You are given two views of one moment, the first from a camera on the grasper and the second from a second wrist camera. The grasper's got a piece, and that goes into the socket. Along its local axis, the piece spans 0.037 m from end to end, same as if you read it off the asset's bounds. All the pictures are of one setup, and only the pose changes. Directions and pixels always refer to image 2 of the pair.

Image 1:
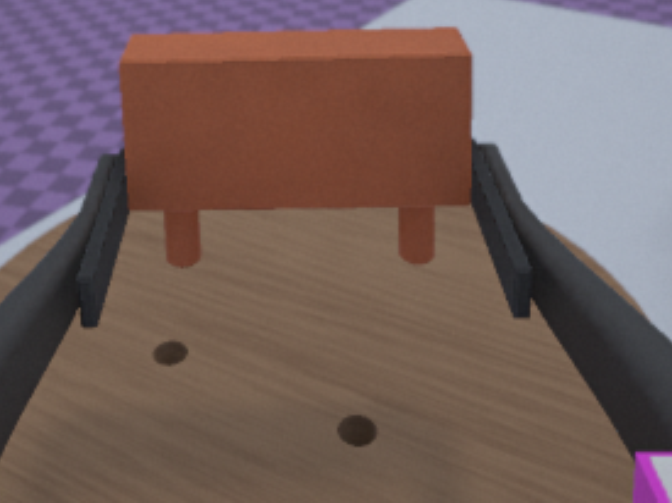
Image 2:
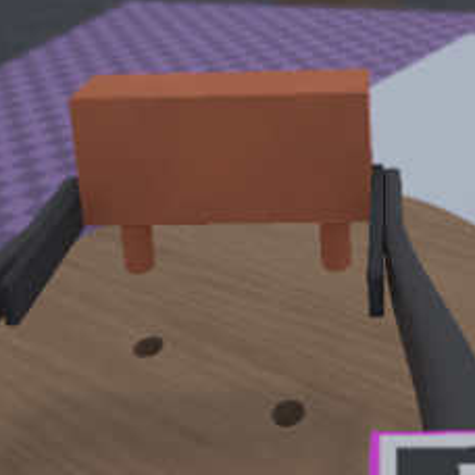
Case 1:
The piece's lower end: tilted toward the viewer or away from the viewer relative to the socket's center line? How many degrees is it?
1 degree toward
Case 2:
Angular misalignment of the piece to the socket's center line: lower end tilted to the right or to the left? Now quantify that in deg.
1 degree left
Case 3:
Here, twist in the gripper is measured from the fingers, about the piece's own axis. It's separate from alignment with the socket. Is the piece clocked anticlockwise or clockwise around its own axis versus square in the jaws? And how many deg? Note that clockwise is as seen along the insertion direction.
0 degrees
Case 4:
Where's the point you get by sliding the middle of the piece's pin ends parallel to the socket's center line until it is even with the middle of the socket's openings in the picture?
(250, 390)
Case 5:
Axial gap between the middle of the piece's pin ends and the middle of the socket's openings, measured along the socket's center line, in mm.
27.9 mm

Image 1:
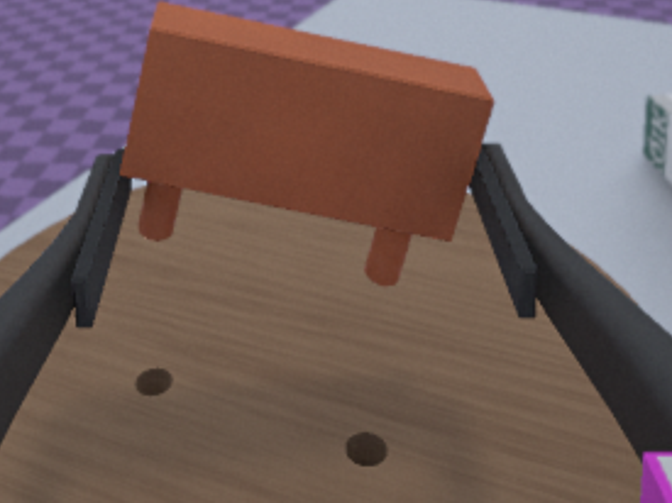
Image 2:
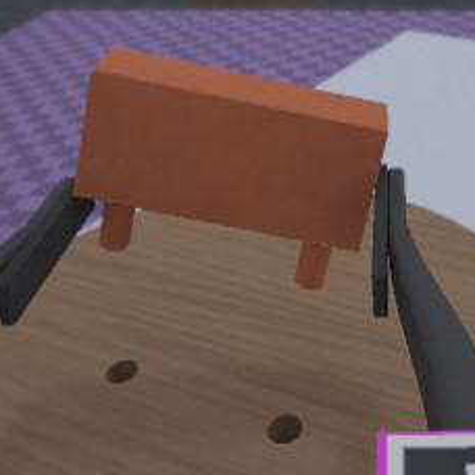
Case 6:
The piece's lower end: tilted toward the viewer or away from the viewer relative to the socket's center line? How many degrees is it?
5 degrees away
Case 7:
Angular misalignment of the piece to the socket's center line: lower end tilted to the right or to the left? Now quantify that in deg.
15 degrees left
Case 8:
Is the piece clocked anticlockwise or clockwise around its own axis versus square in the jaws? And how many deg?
2 degrees anticlockwise
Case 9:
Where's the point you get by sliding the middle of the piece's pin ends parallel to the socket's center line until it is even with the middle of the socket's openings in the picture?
(223, 371)
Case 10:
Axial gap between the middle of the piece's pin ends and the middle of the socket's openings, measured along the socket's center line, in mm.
24.3 mm
